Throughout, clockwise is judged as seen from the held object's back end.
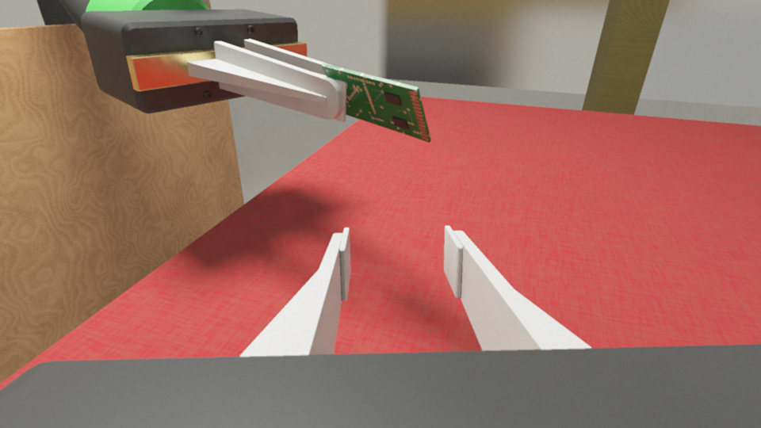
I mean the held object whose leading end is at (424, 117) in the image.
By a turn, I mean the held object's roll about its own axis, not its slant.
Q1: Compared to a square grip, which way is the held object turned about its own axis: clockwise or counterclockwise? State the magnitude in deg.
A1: Clockwise, 31.4°

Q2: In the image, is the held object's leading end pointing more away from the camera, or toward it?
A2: Toward
